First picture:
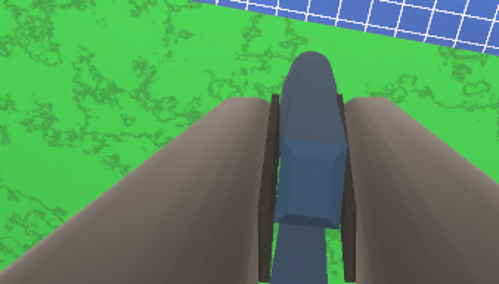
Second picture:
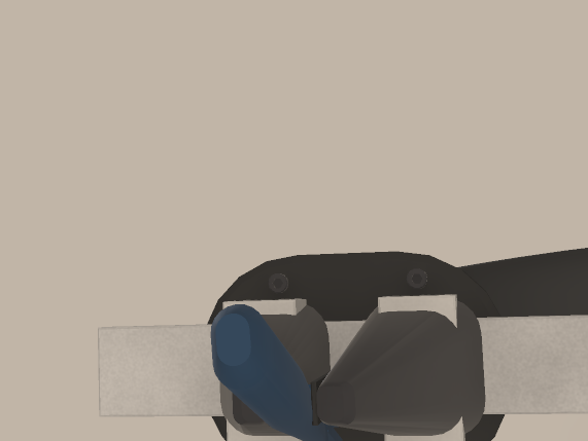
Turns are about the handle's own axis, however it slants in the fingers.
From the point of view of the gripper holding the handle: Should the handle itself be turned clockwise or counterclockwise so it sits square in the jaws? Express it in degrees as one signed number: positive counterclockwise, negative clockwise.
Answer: +6
